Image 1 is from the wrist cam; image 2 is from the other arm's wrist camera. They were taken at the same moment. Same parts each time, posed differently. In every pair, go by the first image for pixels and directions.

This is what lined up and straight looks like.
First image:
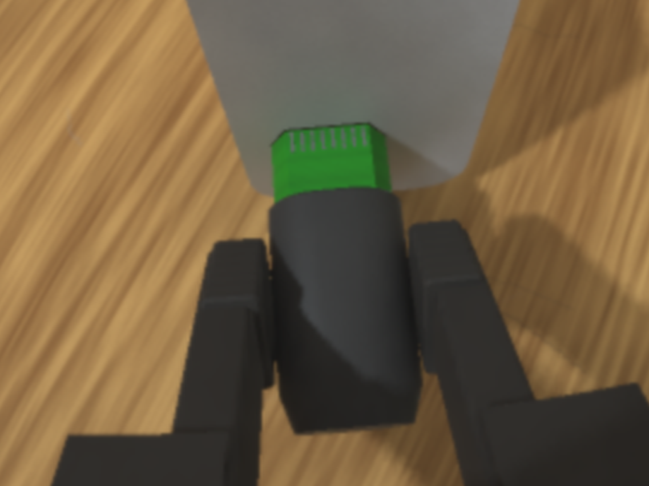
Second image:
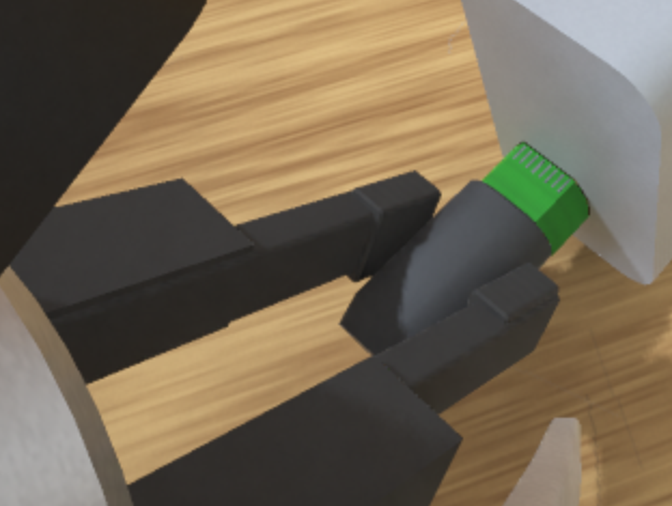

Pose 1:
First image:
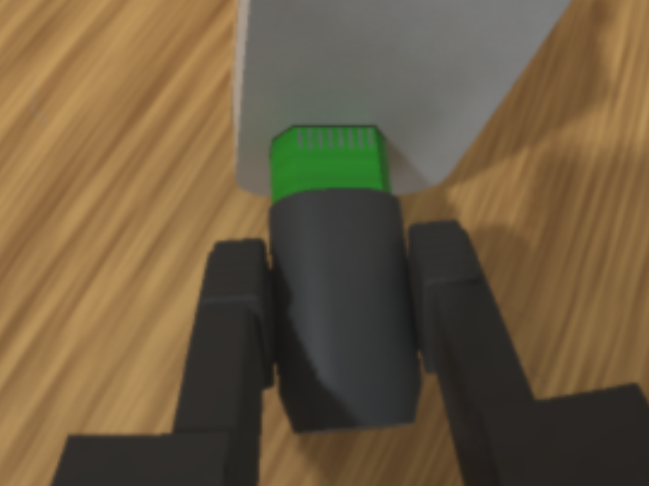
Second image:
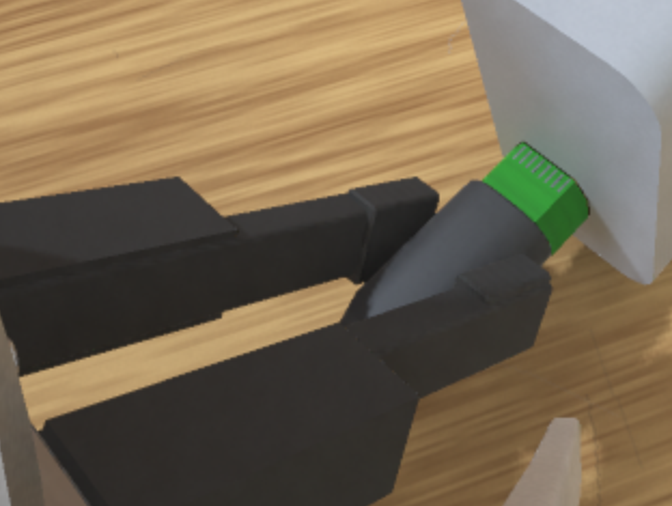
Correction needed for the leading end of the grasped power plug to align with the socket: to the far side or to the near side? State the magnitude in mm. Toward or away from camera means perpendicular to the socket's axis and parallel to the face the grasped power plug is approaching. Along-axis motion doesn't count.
0.0 mm

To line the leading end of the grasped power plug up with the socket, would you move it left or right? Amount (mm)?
0.0 mm

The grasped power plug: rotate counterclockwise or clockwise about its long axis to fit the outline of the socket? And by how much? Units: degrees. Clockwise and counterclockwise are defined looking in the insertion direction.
0°

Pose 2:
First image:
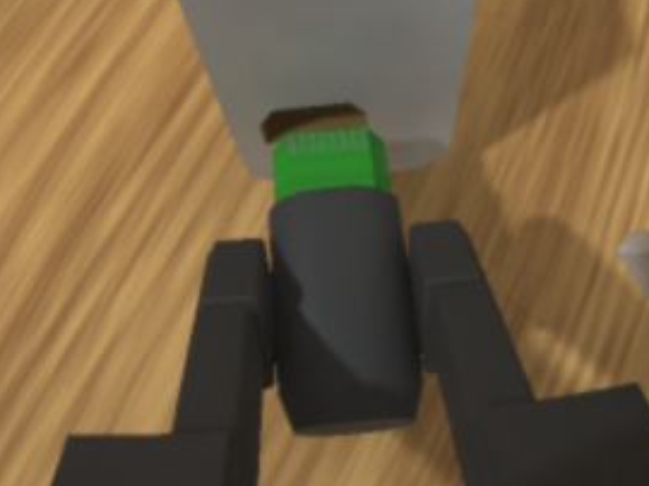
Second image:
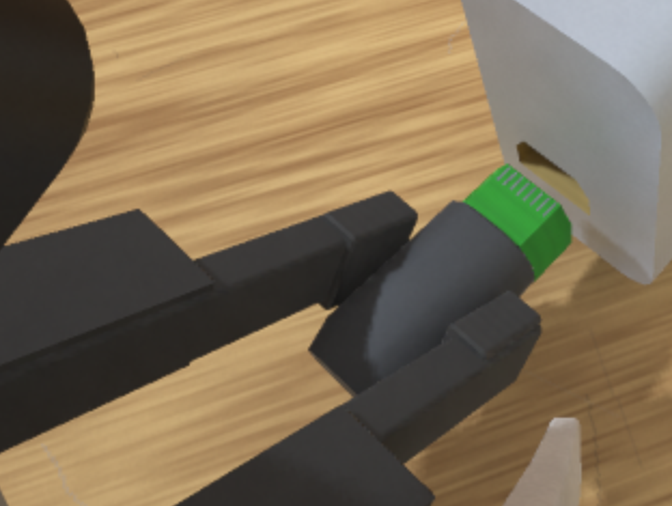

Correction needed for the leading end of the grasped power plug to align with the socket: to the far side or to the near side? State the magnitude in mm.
3.3 mm to the far side

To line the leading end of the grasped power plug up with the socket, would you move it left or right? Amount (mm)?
2.1 mm left

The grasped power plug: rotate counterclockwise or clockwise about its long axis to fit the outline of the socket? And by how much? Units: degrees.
2° counterclockwise
